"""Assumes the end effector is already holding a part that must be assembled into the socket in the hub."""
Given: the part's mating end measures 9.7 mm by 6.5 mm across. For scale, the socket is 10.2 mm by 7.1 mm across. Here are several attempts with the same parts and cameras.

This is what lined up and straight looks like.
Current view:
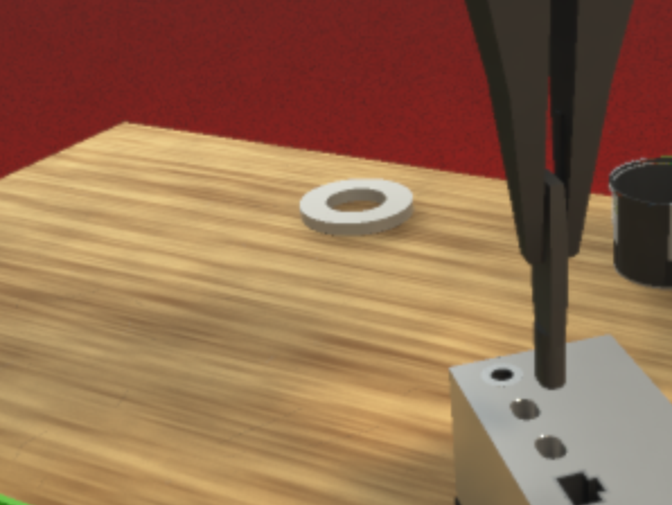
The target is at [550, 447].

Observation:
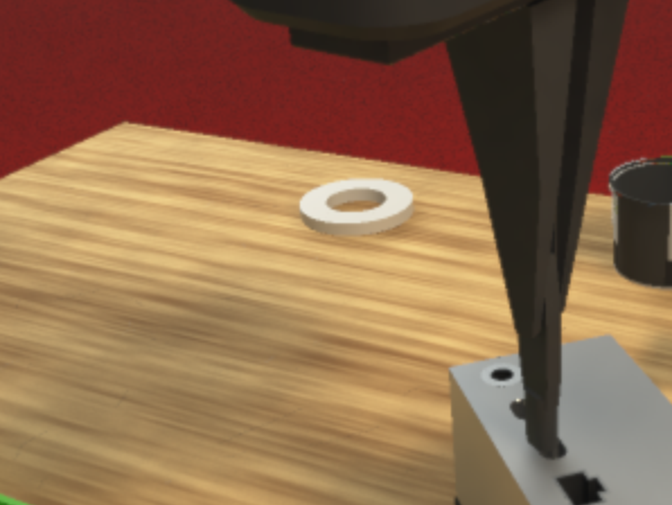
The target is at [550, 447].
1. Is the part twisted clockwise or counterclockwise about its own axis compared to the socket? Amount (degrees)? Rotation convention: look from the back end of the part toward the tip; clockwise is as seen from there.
12° counterclockwise
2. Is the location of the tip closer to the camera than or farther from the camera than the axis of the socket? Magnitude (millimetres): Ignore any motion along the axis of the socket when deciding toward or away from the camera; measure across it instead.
0.4 mm closer
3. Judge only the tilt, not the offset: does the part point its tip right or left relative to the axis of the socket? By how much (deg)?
1° right
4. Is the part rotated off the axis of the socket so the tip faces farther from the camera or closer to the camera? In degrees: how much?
2° closer
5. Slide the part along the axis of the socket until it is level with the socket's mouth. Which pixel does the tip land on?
[542, 448]
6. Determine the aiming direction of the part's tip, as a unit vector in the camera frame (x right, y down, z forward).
[0.04, 0.89, 0.45]

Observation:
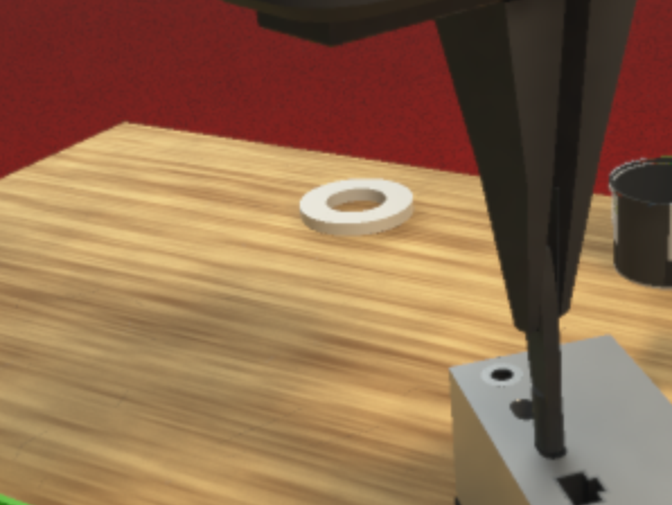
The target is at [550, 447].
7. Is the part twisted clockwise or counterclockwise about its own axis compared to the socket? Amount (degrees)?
0°
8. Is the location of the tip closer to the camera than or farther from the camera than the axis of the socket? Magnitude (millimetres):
0.0 mm
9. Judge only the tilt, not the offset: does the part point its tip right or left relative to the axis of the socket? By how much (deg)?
3° right
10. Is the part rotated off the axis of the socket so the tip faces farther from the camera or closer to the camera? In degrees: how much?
8° closer
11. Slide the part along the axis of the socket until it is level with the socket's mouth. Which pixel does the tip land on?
[550, 447]
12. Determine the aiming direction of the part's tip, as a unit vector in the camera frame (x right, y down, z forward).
[0.07, 0.93, 0.35]

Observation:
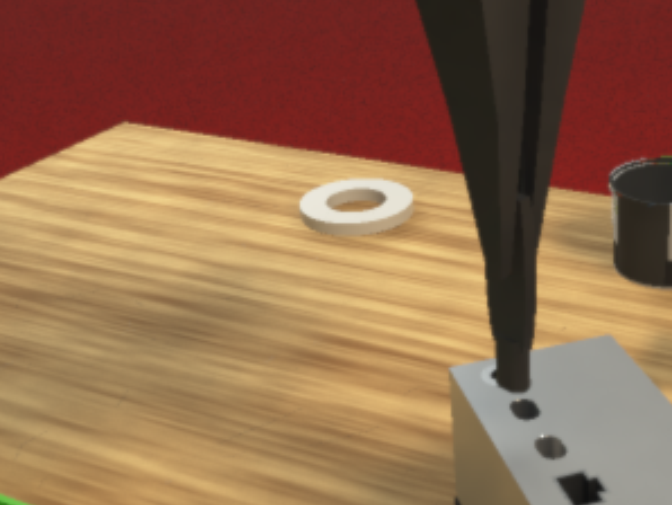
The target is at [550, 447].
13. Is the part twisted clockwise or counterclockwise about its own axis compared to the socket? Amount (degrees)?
27° counterclockwise
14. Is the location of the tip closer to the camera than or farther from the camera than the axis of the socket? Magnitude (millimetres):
10.8 mm farther
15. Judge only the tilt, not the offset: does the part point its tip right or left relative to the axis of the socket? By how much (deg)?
0°
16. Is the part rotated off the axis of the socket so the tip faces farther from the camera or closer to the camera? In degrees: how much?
0°
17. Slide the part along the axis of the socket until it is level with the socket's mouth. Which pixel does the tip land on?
[514, 423]
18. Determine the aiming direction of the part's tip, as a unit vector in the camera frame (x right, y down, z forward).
[0.02, 0.87, 0.48]

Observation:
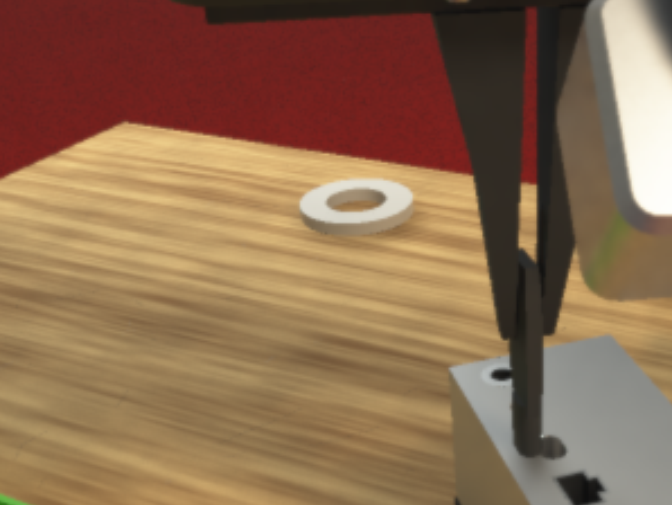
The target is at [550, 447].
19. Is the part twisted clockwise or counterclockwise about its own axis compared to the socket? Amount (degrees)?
0°
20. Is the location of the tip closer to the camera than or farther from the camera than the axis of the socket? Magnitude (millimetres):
0.3 mm closer
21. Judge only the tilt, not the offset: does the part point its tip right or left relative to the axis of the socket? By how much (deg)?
0°
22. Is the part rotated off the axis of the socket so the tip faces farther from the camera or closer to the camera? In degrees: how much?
0°
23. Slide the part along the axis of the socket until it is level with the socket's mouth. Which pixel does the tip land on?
[527, 448]
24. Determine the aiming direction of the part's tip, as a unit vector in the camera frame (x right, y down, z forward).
[0.02, 0.87, 0.48]
